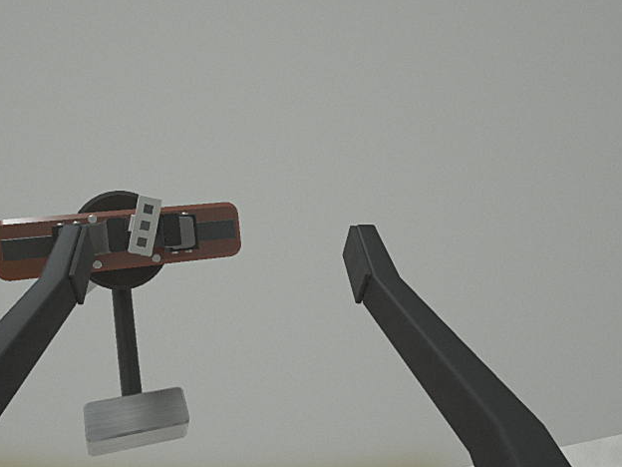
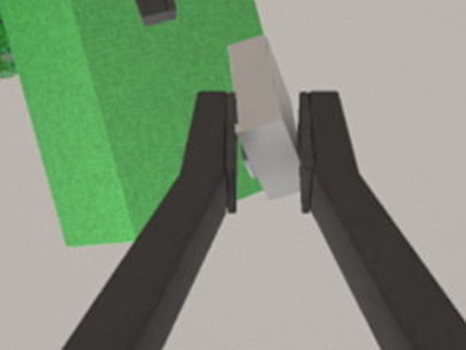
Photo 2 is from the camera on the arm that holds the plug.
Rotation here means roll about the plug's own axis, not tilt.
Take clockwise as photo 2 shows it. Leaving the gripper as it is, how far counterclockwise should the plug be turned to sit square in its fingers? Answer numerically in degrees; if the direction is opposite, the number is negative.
-16.6
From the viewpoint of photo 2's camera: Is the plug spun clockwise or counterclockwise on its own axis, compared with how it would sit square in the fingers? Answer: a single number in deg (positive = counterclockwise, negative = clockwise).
16.6
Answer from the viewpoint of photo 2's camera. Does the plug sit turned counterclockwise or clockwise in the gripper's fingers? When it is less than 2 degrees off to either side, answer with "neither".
counterclockwise
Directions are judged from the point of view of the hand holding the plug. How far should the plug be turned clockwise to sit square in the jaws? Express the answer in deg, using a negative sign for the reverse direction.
16.6
